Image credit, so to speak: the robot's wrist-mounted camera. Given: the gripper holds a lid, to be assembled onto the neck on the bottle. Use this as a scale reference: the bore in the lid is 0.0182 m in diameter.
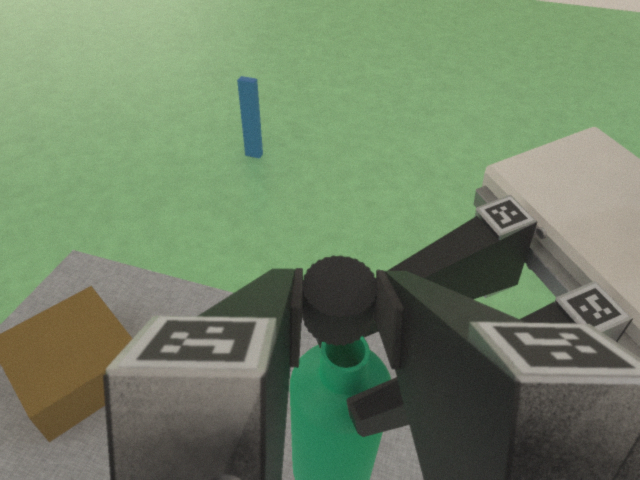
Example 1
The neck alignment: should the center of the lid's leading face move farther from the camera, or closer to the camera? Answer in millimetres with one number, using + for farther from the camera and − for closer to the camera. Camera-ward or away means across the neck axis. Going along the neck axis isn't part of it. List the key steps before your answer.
Leading end at (337, 314), neck at (345, 349)
Gap along the axis ≈ 23.0 mm
Pushed straight on, it lands at (333, 352)
Its miss has a component of 4.5 px closer to the camera
Scale that way ≈ 2.45 px/mm
Offset = 4.5 / 2.45 = 1.8 mm
So: 1.8

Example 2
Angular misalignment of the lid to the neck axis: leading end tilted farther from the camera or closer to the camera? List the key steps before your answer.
If it were straight, the lid would be seen about 36° from end-on
It's seen about 33° from end-on
Its back end leans 36 - 33 = 3° closer to the camera, so its leading end points farther from the camera
So: Farther
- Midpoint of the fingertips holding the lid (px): (338, 293)
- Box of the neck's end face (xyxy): [320, 329, 369, 371]
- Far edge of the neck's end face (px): (347, 329)
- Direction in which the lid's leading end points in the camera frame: [-0.02, 0.66, 0.75]
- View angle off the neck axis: 32°
